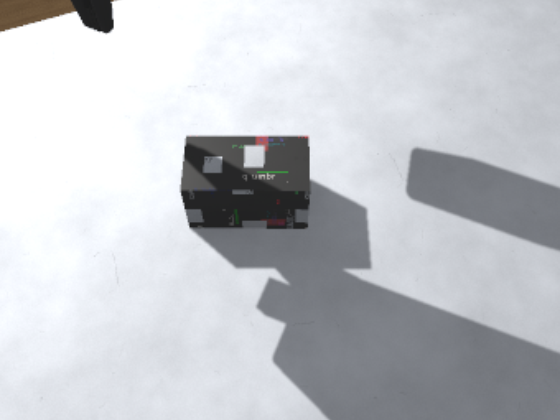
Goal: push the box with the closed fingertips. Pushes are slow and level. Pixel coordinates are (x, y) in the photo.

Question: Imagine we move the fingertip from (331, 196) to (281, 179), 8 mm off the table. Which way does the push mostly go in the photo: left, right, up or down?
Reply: left

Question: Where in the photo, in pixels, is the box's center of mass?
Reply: (247, 183)

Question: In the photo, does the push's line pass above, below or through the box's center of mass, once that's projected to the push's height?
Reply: Above it

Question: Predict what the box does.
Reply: It slides, and turns counterclockwise by about 20° (seen from above).
